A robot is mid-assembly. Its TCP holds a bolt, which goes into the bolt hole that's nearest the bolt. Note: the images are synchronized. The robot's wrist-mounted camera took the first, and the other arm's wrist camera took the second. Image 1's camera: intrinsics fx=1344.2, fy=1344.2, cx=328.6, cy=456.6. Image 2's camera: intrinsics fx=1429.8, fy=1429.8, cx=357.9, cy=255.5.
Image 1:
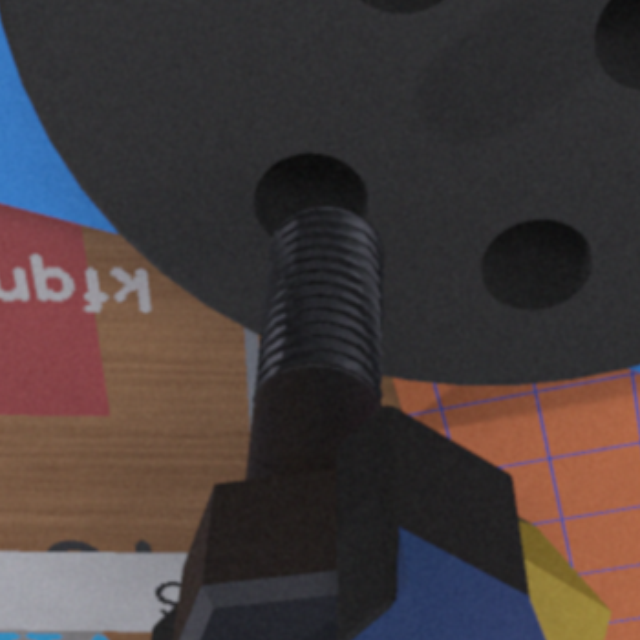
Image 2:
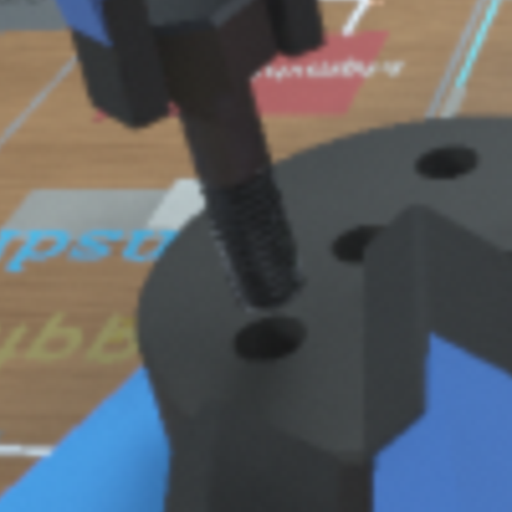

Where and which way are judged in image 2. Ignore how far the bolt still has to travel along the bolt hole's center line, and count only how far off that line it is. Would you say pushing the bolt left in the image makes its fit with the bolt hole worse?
No
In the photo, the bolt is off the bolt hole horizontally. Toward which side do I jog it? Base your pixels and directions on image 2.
The left side
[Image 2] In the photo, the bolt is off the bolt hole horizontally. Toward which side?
The right side
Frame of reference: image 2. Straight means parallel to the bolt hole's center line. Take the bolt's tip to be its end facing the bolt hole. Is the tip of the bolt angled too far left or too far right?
Too far right
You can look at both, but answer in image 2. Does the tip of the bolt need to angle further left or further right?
Further left
